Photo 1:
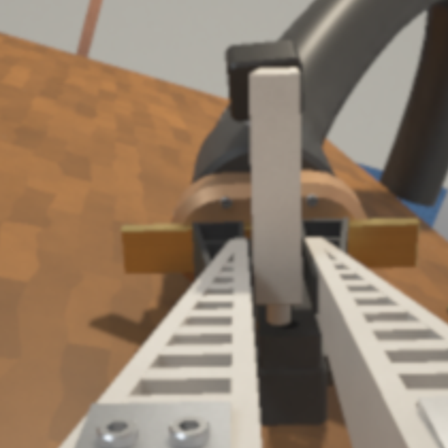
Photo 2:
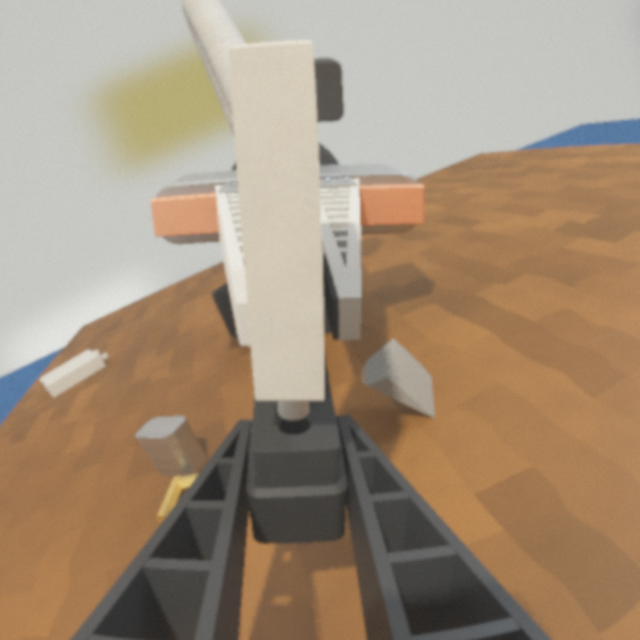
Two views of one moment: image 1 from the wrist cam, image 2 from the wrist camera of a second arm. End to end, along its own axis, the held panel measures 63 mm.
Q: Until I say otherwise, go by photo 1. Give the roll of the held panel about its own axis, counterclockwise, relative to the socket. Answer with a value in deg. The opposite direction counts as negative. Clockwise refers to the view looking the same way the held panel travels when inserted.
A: -4
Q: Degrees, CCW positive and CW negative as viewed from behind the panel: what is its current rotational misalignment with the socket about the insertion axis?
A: -4°
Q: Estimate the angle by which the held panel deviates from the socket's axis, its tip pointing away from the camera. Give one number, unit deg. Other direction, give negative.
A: 0
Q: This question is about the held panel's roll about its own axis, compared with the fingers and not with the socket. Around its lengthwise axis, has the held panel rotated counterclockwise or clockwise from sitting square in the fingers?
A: Clockwise
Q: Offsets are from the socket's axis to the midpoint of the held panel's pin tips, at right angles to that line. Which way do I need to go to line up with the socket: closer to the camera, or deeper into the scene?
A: Deeper into the scene.
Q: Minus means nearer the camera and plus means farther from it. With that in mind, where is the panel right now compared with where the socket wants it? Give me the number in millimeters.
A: -1.9 mm
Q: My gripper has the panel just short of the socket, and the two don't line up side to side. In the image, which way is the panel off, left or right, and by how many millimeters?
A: Left, 1.1 mm
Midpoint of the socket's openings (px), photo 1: (283, 302)
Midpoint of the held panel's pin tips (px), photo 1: (279, 300)
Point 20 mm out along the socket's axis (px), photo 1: (283, 233)
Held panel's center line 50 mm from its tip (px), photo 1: (277, 120)
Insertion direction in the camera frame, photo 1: [0.03, 0.98, 0.19]
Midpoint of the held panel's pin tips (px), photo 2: (297, 370)
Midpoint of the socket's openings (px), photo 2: (292, 380)
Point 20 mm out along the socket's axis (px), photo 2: (288, 293)
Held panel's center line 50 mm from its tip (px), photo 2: (286, 130)
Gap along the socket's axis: 1.3 mm
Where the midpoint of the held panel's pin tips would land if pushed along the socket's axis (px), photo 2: (297, 376)
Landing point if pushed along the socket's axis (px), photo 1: (279, 304)
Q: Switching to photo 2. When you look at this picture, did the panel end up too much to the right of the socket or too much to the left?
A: right
